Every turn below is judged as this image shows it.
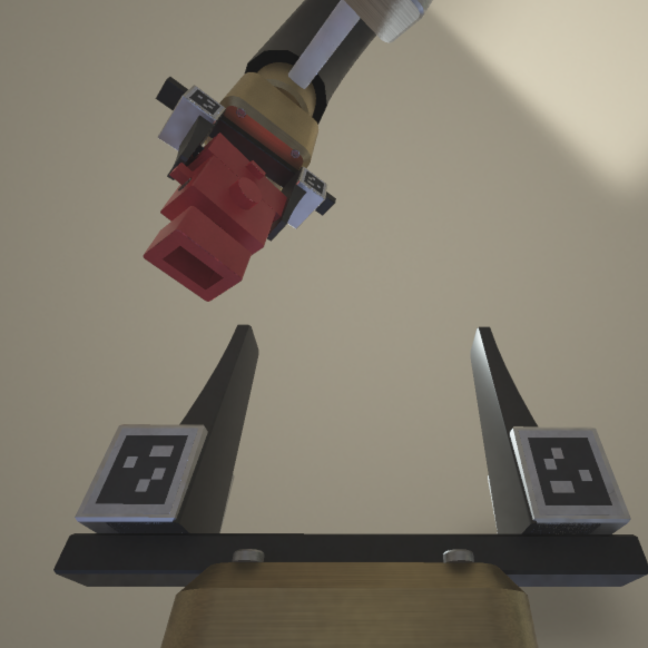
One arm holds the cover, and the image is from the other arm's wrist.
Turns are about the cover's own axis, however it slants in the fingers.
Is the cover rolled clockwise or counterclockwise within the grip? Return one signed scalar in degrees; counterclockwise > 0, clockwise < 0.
-11
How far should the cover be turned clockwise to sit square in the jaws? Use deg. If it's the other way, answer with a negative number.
-11
